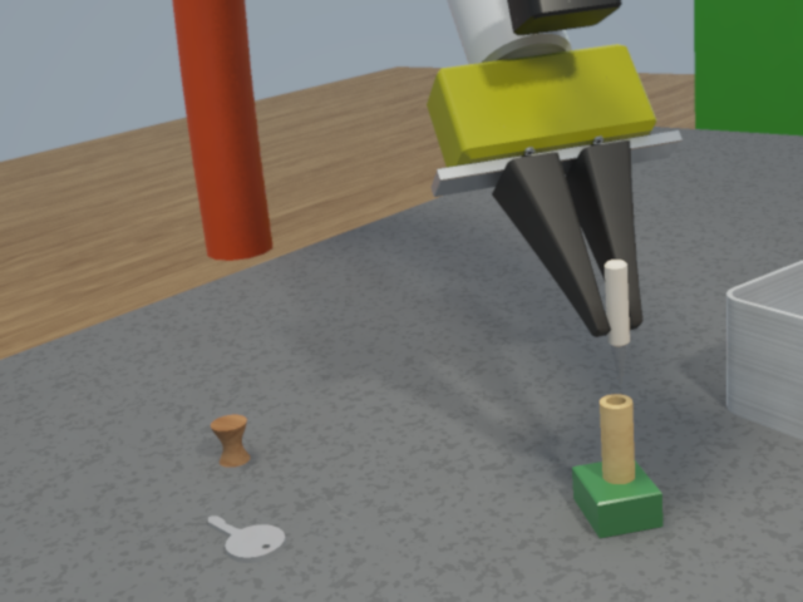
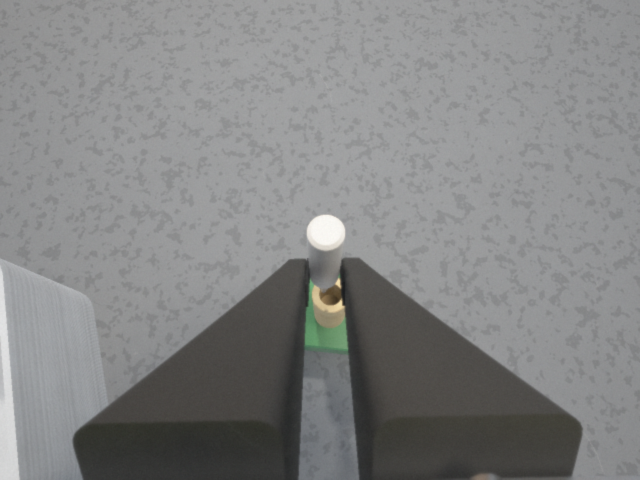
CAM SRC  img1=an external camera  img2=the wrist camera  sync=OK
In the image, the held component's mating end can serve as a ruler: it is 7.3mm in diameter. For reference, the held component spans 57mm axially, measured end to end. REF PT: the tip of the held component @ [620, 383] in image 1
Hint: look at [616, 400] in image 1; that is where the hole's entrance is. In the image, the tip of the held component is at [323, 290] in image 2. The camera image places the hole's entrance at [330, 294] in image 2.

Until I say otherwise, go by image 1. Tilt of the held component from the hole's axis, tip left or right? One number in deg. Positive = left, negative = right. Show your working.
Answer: Tip at [620, 383]
50 mm back along its center line: [616, 277]
If it were straight, that would be at [616, 276]
The difference has a component of 0.5 px left
At about 2.39 px/mm, that's 0.5 / 2.39 = 0.2 mm
Its upper end leans asin(0.2 / 50) = 0° that way
=> 0

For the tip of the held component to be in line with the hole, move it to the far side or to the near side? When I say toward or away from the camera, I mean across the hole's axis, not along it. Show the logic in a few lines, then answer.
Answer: Image 1: tip at [620, 383], hole at [616, 400]
Image 2: tip at [323, 290], hole at [330, 294]
Let g be the gap along the axis, d the offset away from image 1's camera, and s the offset to the right in image 1
s ≈ 2.2 mm
In image 1 it looks 7.5 mm out along the axis: 0.9 g + 0.43 d = 7.5
In image 2 it looks 1.1 mm out along the axis: 0.23 g - 0.9 d + 0.37 s = 1.1
Solving: g = 7.6 mm, d = 1.6 mm
=> Near side

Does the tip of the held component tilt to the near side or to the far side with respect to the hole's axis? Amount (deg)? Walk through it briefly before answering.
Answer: If it were straight, the held component would be seen about 65° from end-on
It's seen about 64° from end-on
Its upper end leans 65 - 64 = 1° to the near side, so its tip points to the far side
=> 1° to the far side
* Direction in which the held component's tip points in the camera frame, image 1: [0.11, 0.93, 0.35]
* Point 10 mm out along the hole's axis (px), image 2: [330, 288]
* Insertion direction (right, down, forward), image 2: [0.00, 0.34, 0.94]
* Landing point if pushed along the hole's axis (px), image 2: [323, 295]
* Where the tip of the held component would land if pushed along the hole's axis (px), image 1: [621, 399]

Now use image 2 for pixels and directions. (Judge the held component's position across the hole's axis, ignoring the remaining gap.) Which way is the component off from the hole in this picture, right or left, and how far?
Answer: Left, 2.7 mm

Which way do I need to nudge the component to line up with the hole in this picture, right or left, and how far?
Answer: Right, 2.7 mm
